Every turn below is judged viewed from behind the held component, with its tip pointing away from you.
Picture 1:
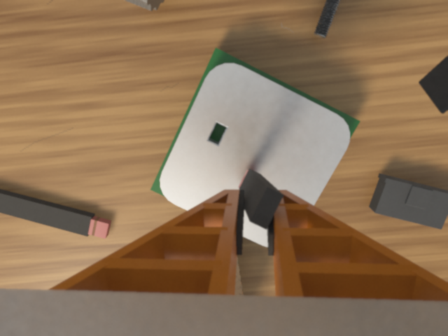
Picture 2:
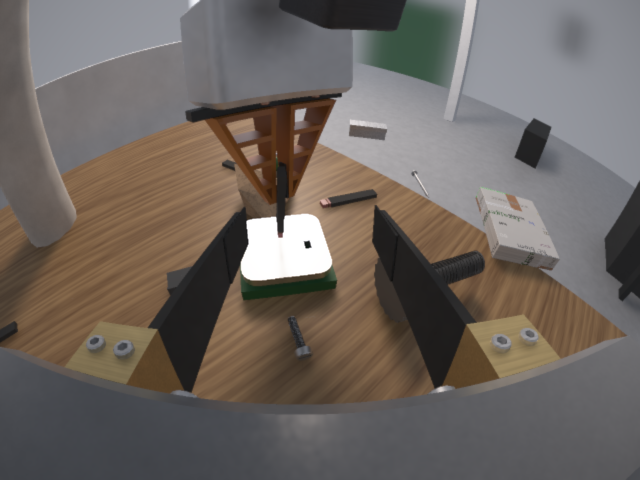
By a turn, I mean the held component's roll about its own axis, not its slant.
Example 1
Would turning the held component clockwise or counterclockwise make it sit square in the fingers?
counterclockwise
